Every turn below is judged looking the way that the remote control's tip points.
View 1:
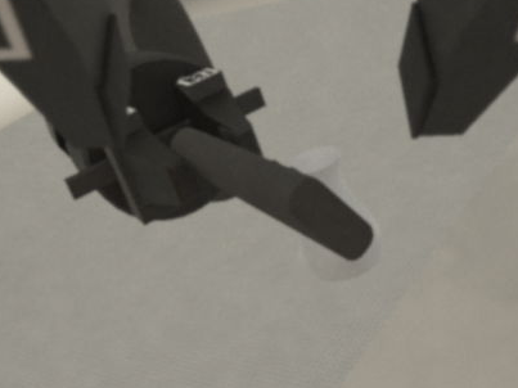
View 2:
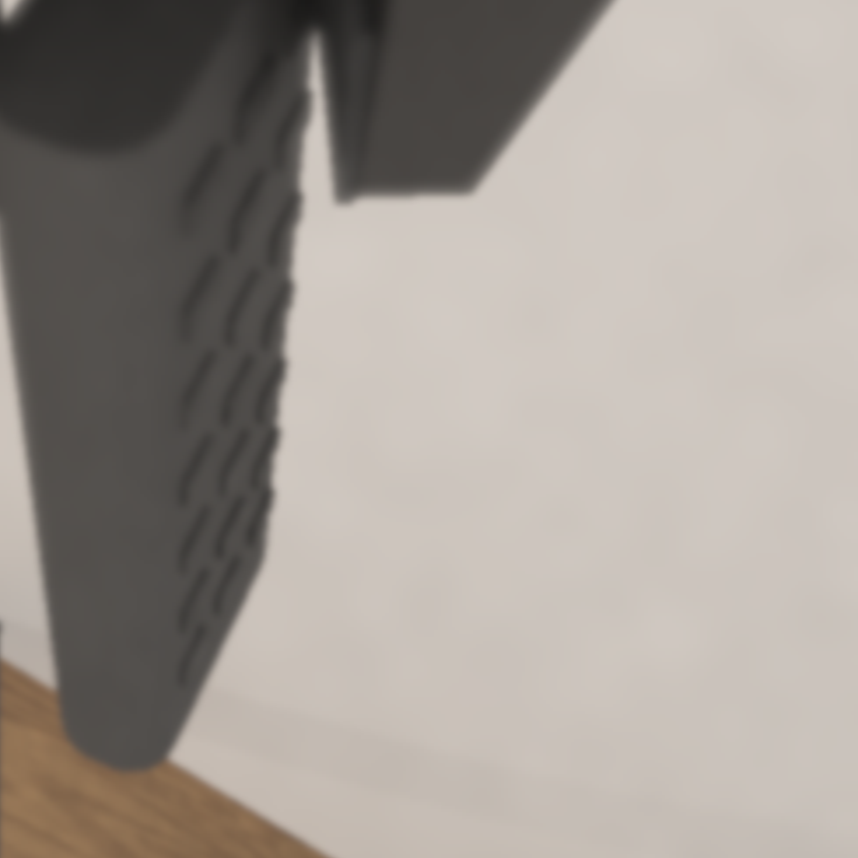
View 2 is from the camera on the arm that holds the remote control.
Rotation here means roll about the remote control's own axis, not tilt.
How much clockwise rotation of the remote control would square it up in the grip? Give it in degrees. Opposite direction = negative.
-27
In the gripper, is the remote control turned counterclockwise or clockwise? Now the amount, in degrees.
Clockwise, 27°
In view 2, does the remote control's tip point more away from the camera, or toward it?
Away
